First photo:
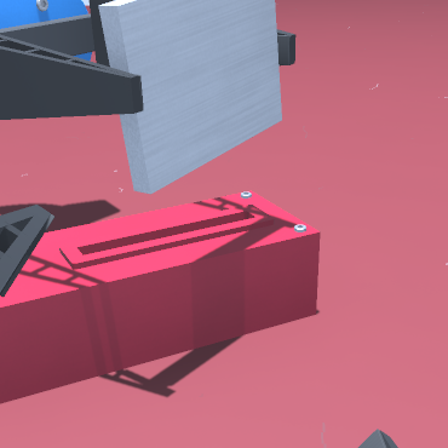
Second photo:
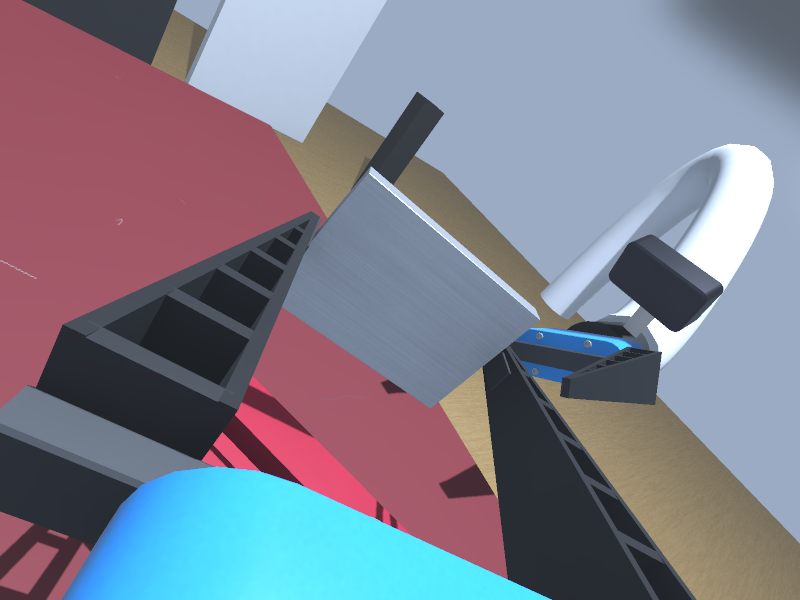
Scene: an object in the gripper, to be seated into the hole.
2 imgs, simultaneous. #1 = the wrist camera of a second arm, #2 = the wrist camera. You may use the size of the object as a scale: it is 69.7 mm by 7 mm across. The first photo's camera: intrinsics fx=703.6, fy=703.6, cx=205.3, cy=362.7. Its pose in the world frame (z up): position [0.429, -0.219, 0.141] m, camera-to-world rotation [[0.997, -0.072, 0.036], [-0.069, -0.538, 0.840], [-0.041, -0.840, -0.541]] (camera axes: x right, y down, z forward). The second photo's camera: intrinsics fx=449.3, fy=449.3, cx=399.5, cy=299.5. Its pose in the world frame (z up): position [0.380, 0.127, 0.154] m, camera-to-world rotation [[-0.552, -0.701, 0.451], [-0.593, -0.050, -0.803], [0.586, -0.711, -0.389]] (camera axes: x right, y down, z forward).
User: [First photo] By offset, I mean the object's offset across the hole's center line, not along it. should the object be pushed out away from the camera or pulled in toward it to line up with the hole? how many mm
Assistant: pushed out away from the camera, 22.0 mm
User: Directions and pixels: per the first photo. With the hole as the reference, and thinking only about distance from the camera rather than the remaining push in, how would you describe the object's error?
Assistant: Closer to the camera than the target
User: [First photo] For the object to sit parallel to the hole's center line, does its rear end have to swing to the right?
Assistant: Yes
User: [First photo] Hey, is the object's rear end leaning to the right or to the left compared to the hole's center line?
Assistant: Left
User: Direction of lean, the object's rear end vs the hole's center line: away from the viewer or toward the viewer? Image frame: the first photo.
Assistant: Toward
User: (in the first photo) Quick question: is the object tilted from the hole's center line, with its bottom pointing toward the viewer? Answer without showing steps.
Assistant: No
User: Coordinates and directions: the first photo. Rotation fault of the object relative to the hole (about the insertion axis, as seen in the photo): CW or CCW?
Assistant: CCW
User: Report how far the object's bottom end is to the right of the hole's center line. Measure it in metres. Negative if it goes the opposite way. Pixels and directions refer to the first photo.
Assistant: 0.0173
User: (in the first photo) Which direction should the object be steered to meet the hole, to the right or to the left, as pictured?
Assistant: It should be steered to the left.
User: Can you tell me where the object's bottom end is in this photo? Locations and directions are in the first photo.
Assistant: (214, 153)
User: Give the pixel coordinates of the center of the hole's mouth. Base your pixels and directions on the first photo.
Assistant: (169, 231)
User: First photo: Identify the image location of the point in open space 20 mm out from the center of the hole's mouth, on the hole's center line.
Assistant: (165, 180)
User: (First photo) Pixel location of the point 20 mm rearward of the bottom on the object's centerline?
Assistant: (206, 90)
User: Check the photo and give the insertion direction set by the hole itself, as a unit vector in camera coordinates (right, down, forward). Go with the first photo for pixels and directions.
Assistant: [0.04, 0.84, 0.54]
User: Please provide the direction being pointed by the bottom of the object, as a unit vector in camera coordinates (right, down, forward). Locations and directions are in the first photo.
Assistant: [0.12, 0.81, 0.58]
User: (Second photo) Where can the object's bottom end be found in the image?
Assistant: (355, 350)
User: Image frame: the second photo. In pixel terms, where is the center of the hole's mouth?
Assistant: (272, 467)
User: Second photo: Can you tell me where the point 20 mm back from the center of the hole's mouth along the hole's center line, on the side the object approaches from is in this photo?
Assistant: (304, 429)
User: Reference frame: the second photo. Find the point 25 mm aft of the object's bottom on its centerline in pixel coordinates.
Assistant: (403, 303)
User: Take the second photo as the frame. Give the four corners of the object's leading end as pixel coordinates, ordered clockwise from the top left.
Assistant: (271, 285), (429, 395), (430, 408), (265, 296)
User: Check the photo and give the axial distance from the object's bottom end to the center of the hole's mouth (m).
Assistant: 0.0354
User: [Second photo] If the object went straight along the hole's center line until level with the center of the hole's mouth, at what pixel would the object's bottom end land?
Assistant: (303, 414)
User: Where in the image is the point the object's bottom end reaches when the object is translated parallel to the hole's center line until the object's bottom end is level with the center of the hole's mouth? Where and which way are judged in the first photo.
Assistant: (217, 252)
